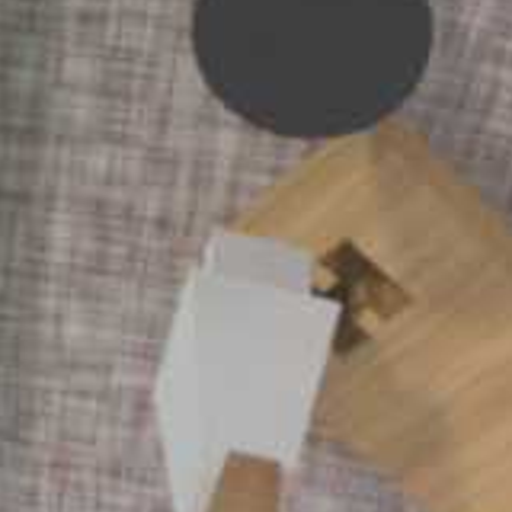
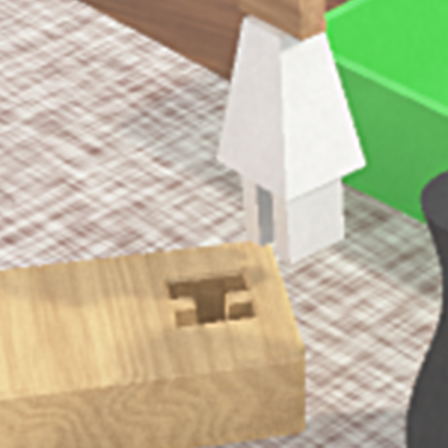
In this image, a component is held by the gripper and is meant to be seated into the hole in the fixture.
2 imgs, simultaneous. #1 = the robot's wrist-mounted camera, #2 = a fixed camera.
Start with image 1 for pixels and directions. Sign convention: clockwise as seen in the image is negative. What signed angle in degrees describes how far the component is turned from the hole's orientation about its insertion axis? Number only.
29
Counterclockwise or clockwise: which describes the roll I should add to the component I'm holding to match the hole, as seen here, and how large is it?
Clockwise, 29°.
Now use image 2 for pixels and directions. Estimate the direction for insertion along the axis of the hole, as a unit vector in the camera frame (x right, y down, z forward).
[-0.06, 0.84, 0.54]
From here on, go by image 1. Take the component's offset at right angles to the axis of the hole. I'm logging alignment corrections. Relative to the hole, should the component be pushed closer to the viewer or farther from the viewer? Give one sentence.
It should be pushed farther from the viewer.
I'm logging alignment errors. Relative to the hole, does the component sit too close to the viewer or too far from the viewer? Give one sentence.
It sits too close to the viewer.
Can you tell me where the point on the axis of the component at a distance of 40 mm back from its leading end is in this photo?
(235, 475)
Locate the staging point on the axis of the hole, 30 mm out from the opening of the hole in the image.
(352, 426)
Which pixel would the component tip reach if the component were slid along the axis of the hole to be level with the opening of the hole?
(250, 242)
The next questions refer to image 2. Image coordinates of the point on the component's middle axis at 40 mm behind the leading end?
(284, 50)
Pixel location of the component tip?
(295, 239)
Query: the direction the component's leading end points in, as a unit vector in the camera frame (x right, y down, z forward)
[-0.01, 0.86, 0.50]
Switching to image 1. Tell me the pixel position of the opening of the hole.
(344, 302)
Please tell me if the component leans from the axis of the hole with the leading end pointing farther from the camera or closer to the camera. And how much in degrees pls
Closer, 4 deg
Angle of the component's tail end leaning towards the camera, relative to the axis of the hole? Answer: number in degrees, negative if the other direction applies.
-4
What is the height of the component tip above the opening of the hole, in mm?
9.2 mm
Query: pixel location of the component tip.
(249, 274)
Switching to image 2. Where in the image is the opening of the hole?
(210, 297)
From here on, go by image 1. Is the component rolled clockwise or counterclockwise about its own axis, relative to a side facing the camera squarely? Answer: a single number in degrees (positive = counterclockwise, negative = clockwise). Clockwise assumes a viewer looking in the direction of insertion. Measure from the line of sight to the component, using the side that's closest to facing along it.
-12
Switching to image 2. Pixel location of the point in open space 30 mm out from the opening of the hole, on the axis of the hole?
(207, 162)
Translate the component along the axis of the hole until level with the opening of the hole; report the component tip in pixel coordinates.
(295, 279)
